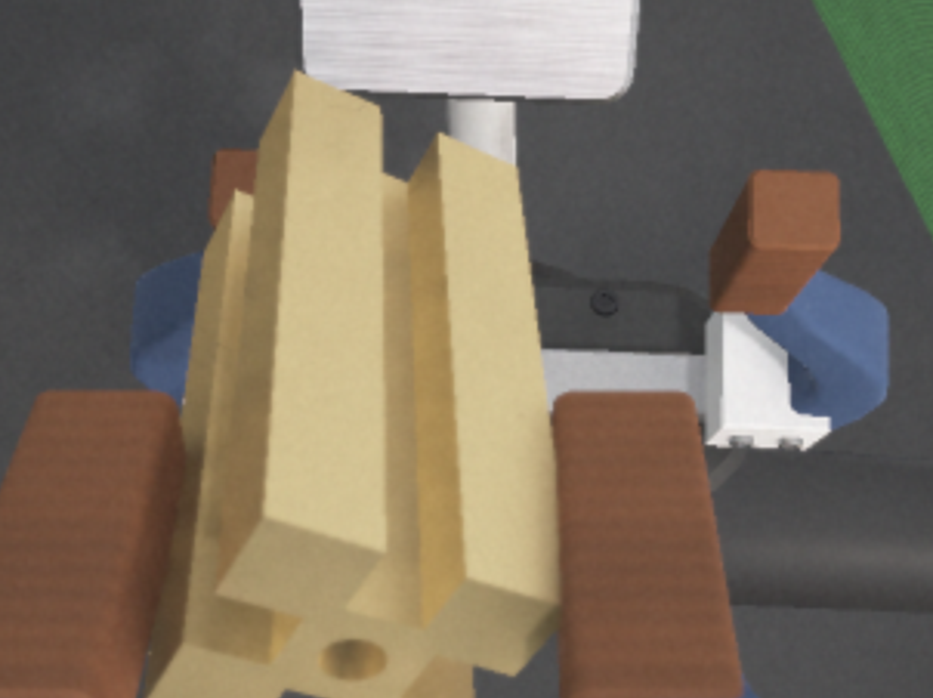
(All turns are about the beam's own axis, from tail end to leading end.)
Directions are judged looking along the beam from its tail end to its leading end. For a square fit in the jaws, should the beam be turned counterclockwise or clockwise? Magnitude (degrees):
Counterclockwise, 29.0°
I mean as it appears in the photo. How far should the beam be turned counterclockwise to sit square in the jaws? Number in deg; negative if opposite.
29.0
